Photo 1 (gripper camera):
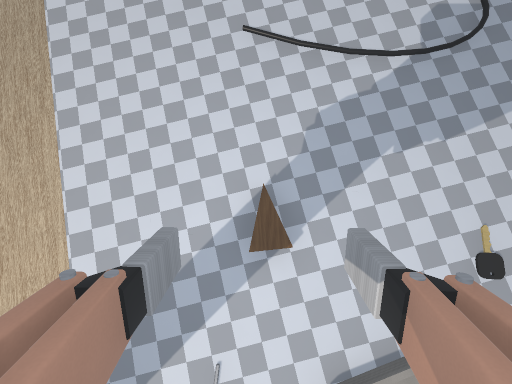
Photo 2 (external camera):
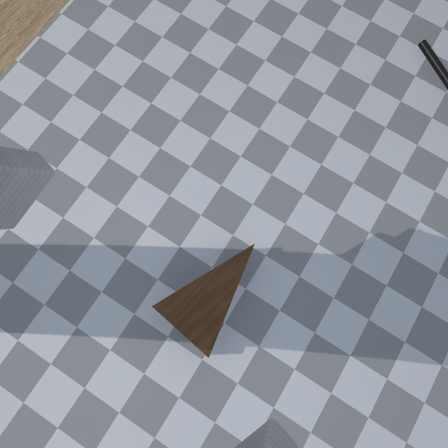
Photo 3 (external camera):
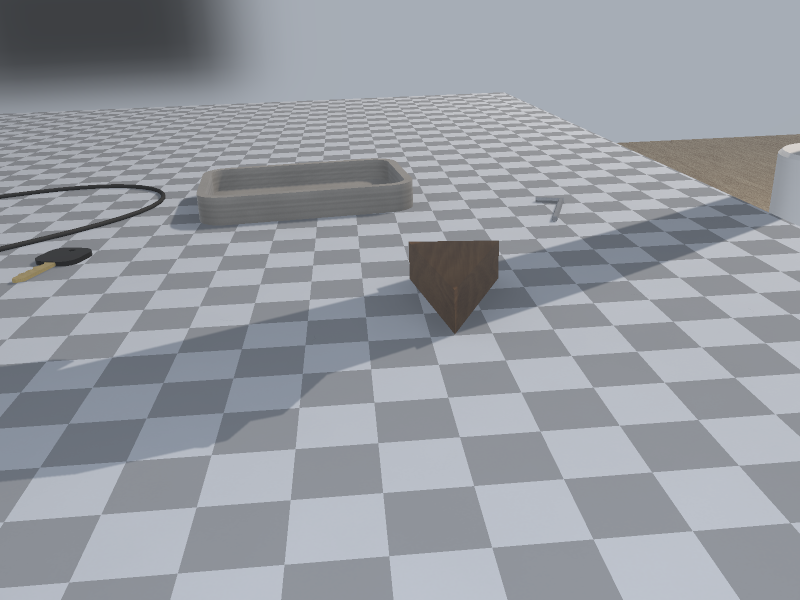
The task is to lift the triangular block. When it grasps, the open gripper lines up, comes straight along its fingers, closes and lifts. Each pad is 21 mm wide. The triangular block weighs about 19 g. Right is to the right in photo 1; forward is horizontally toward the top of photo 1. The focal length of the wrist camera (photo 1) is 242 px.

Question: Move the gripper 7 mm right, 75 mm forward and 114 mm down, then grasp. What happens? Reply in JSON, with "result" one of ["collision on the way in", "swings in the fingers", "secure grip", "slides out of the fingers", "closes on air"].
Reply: {"result": "closes on air"}

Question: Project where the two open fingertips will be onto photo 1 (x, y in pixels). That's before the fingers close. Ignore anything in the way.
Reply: (226, 171) and (309, 170)

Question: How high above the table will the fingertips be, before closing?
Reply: 30 mm
